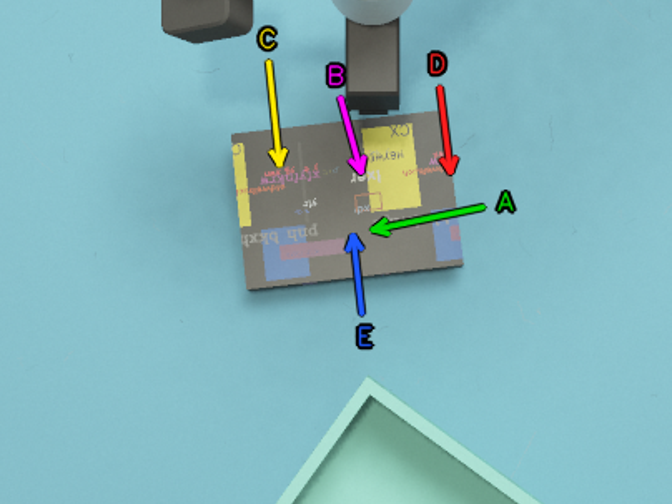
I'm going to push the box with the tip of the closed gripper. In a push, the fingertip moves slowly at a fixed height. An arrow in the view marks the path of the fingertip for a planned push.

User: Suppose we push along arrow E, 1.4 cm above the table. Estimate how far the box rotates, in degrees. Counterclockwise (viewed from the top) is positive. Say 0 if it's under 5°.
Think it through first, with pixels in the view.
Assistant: The push goes from (361, 313) to (353, 236).
In the view, it goes mostly up.
The center of mass is at (346, 201).
The push's line passes through the center of mass.
Pushing up, through the center of mass, slides it with almost no turn.
Answer: 0
